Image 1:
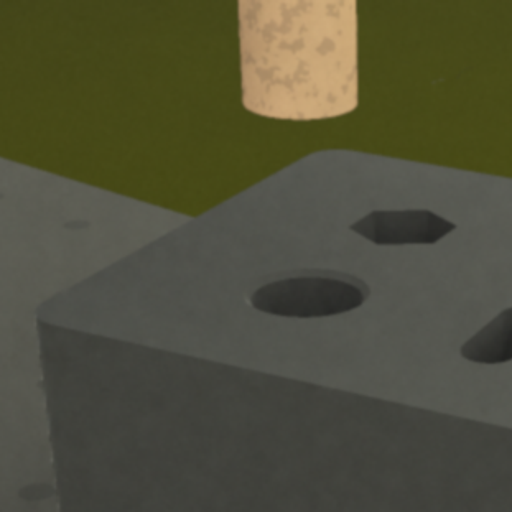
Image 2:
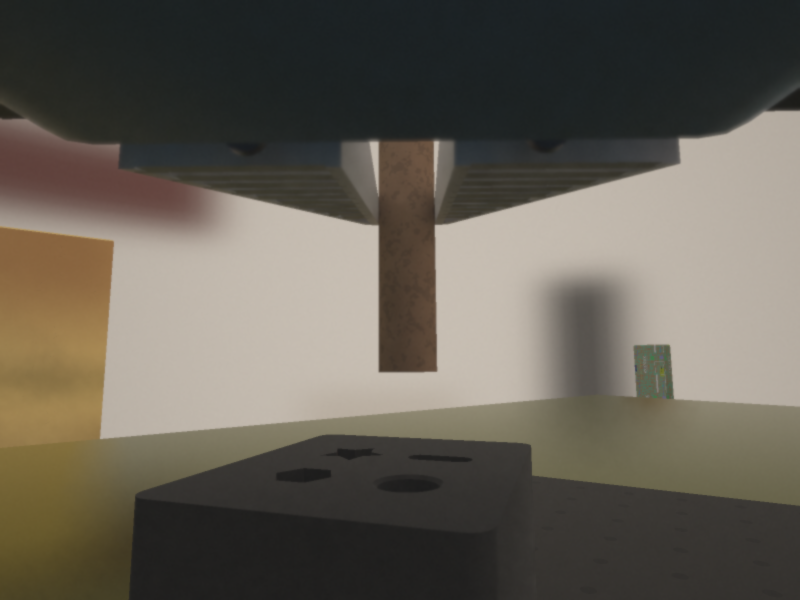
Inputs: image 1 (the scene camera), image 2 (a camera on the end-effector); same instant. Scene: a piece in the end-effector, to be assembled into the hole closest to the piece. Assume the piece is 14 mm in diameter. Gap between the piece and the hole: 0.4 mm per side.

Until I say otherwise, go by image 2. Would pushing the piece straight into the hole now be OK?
Yes. It's lined up and straight, so push it straight in.
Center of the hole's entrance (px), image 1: (307, 292)
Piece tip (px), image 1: (300, 102)
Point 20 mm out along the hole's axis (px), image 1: (301, 143)
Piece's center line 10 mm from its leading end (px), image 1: (297, 20)
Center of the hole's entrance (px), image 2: (408, 482)
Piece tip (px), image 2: (407, 371)
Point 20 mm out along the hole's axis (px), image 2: (407, 394)
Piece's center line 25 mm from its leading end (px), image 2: (407, 268)
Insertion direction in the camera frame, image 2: [0.01, 0.99, -0.12]
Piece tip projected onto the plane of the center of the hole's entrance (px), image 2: (408, 482)
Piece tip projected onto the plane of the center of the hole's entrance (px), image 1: (307, 292)
